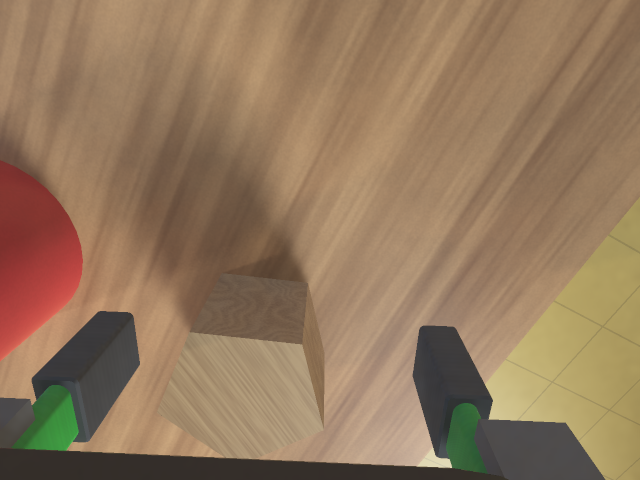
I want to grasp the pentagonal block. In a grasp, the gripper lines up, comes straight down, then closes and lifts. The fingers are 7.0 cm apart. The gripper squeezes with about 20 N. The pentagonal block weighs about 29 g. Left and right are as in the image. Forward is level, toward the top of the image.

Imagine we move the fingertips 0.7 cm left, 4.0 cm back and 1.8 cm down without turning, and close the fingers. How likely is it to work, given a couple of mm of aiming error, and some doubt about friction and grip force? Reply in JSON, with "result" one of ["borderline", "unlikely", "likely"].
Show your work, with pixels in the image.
Open fingertips: (157, 412) and (371, 422)
Their height above the table: 1.7 cm
Way in: clear.
The fingers overlap it by 1.7 cm from their tips.
They meet a corner or a slope.
That's too steep for friction to hold.
Answer: {"result": "unlikely"}

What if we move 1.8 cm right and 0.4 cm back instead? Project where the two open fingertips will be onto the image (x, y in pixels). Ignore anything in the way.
(210, 354) and (484, 366)

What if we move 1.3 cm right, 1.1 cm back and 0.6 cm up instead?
(188, 391) and (471, 403)

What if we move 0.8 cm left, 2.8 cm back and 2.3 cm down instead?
(155, 371) and (369, 380)

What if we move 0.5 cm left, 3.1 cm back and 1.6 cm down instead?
(158, 395) and (380, 405)
